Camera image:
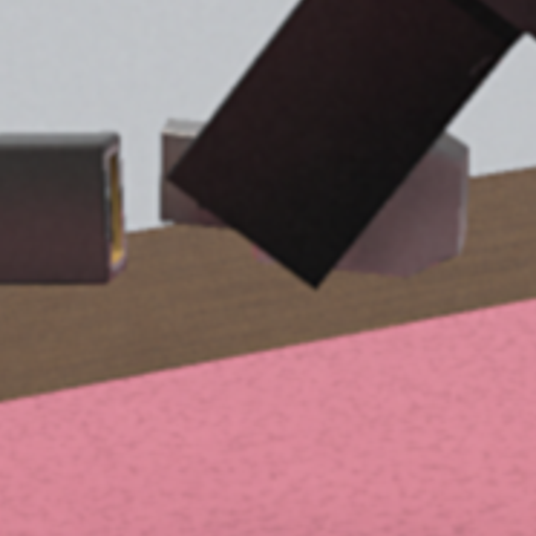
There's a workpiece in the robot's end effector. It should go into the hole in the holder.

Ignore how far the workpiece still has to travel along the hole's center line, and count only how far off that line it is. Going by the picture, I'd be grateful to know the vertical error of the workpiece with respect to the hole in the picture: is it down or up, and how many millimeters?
Up, 4.3 mm
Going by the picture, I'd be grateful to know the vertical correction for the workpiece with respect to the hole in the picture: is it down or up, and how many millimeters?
Down, 4.3 mm
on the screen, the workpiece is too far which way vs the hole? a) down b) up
b
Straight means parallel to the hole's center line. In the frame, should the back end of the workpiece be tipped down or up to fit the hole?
up
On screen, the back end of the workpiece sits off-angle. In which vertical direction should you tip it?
Up
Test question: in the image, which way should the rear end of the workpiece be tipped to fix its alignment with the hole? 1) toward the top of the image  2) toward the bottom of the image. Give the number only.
1
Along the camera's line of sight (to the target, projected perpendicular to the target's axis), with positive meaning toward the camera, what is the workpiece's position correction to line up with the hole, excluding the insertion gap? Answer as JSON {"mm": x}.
{"mm": 9.2}
